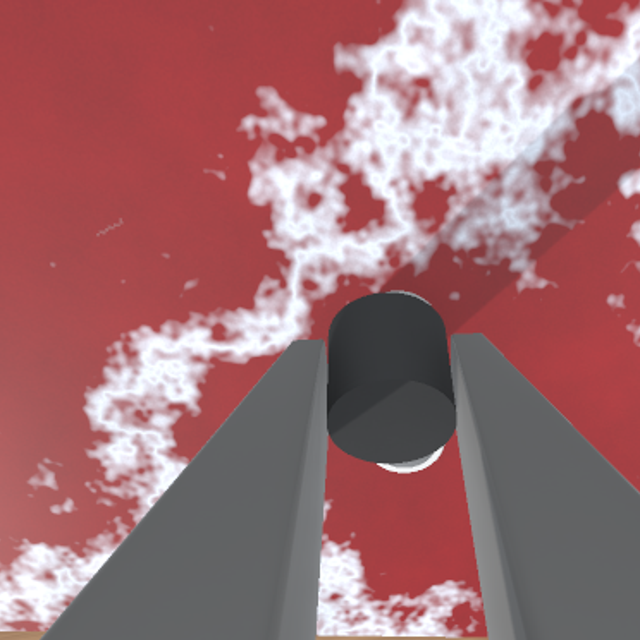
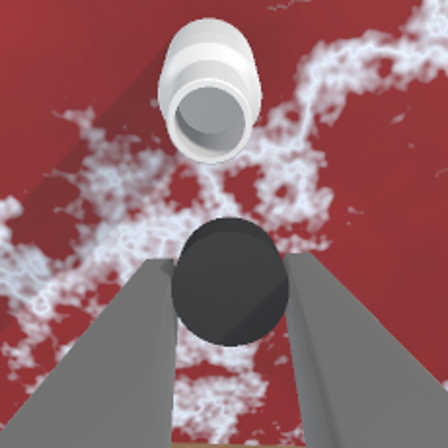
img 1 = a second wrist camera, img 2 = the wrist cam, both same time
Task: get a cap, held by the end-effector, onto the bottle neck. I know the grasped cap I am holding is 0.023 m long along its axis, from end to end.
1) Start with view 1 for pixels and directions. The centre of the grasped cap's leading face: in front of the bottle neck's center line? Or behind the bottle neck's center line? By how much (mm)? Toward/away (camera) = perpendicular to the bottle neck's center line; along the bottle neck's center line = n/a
In front, 31 mm
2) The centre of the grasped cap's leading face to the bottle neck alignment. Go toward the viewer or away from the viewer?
Away
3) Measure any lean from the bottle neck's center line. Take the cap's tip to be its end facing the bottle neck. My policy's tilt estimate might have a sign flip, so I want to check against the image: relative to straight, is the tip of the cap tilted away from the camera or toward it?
The tip is tilted toward the camera.
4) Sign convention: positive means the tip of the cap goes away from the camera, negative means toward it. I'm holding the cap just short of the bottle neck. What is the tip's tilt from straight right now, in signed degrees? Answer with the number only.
-16.6
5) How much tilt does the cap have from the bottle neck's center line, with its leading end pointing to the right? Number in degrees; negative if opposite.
-0.1
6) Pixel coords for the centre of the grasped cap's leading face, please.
(387, 336)
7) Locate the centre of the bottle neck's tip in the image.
(405, 441)
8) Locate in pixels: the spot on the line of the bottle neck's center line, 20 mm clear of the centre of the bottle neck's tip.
(409, 495)
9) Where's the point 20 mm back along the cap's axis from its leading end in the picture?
(391, 411)
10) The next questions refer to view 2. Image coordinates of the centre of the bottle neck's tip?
(209, 123)
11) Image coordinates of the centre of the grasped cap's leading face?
(230, 267)
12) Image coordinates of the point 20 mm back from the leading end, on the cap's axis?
(230, 286)
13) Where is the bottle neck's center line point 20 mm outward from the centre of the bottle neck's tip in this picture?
(209, 153)
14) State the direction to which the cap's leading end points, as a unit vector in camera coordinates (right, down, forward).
[-0.08, -0.27, 0.96]
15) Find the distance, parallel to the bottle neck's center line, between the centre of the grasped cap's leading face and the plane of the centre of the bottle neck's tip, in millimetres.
8 mm
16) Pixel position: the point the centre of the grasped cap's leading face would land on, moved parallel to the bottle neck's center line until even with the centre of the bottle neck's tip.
(229, 252)
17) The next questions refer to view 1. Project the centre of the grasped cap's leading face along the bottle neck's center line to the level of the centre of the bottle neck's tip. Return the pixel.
(386, 319)
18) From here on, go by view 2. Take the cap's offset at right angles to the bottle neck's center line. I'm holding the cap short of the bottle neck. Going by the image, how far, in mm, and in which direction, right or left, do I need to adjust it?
4 mm, left
